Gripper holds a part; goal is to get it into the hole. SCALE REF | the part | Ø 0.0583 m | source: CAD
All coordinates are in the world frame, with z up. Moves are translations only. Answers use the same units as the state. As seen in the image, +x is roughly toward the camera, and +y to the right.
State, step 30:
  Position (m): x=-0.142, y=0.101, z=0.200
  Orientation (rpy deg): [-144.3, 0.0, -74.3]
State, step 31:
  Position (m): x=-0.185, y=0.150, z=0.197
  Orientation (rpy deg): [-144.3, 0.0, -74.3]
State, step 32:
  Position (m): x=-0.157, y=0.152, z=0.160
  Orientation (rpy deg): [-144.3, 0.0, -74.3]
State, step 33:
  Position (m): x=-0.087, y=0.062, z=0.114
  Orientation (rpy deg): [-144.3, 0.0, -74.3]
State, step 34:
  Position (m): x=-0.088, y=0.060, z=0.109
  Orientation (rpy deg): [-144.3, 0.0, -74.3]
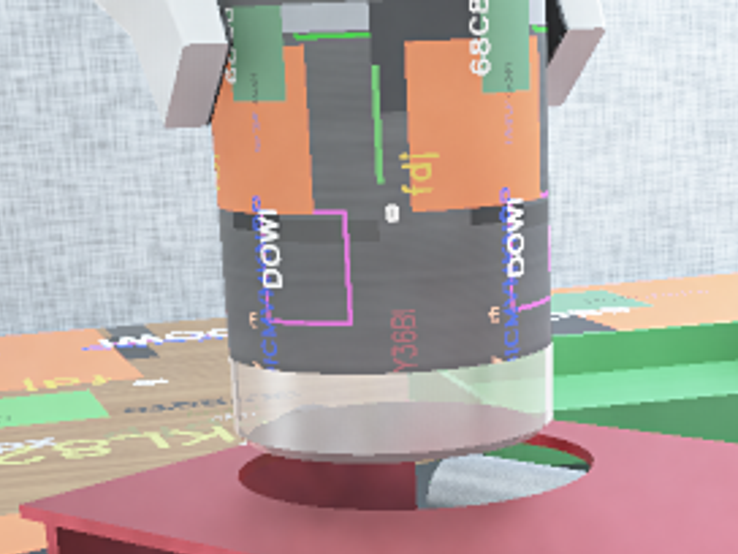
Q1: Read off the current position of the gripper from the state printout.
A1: x=-0.088, y=0.060, z=0.109
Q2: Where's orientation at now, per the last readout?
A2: [-144.3, 0.0, -74.3]
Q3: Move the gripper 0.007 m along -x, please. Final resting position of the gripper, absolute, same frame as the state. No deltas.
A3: x=-0.095, y=0.060, z=0.109
